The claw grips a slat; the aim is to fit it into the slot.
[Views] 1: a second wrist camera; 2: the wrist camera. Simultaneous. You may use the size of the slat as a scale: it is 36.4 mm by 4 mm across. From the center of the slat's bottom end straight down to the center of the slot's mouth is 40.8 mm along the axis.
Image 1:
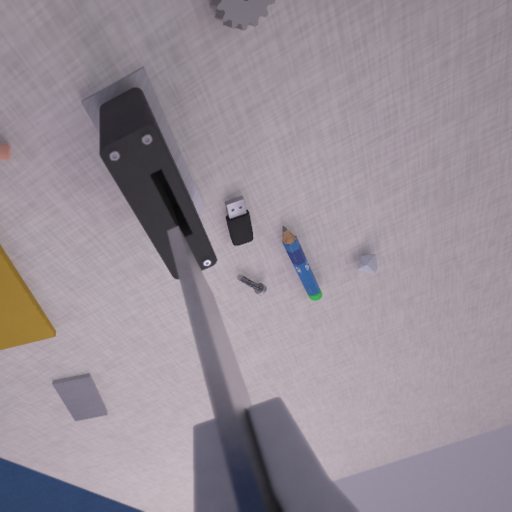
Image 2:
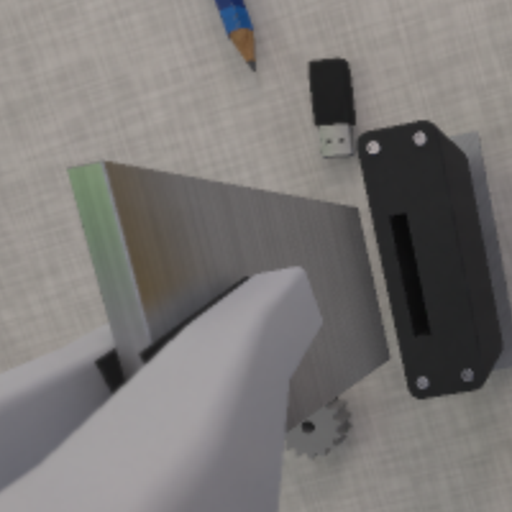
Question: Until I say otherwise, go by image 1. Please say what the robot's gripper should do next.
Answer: It's lined up and straight, so guide it straight in.
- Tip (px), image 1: (192, 264)
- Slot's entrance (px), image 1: (172, 206)
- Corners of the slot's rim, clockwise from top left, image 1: (149, 174), (161, 169), (192, 233), (182, 238)
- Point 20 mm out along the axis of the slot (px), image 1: (181, 231)
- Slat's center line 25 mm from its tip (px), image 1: (209, 319)
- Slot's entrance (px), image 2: (410, 276)
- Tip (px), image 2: (366, 285)
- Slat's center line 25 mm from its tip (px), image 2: (326, 295)
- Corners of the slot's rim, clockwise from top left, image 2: (389, 216), (405, 213), (430, 334), (414, 337)
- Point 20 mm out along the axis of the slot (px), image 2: (391, 280)
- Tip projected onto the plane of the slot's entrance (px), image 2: (410, 276)
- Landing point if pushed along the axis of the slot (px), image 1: (172, 206)
